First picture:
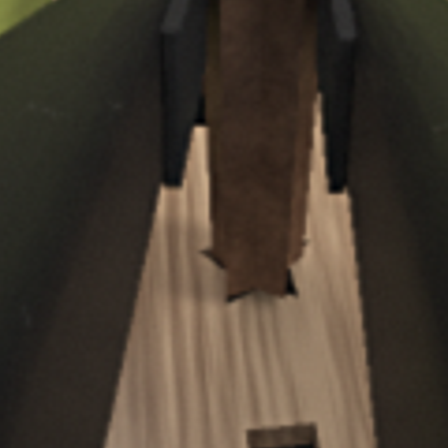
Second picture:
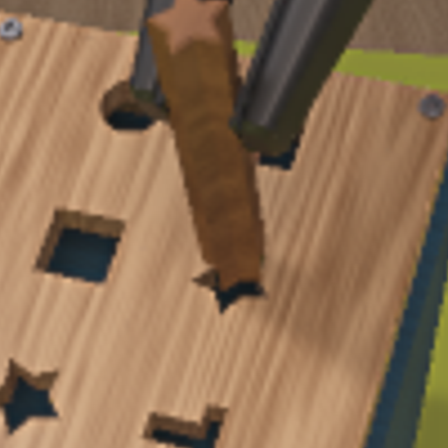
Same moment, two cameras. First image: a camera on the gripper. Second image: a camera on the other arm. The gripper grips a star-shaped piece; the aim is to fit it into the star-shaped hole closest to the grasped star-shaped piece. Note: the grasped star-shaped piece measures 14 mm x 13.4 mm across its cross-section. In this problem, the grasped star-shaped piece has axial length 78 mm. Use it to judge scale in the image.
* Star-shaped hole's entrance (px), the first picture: [256, 260]
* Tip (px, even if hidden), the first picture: [256, 269]
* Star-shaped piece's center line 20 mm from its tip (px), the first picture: [258, 184]
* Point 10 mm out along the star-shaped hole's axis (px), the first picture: [256, 222]
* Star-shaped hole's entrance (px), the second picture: [232, 277]
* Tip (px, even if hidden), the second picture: [237, 264]
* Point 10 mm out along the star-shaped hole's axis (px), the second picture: [229, 252]
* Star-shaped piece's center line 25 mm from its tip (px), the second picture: [224, 197]
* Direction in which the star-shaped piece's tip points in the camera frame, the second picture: [0.14, 0.35, 0.93]
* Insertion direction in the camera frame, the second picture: [0.11, 0.36, 0.92]
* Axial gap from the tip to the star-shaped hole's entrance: 1.5 mm
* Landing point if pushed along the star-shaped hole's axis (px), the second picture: [237, 268]
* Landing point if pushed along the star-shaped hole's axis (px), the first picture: [256, 274]
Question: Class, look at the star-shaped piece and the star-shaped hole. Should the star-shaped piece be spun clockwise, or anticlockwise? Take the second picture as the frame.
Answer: anticlockwise
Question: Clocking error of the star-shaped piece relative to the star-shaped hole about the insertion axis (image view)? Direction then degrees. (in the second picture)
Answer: CW 8 deg
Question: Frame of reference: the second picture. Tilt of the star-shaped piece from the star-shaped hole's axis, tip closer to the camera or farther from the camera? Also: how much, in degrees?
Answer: 1 degree farther
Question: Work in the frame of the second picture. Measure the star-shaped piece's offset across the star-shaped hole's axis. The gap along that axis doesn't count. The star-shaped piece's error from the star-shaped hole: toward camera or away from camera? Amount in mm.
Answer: Away from camera, 2.2 mm.
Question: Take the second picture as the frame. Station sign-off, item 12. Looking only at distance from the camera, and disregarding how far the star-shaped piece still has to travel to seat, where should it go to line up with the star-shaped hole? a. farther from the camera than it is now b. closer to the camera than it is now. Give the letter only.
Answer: b
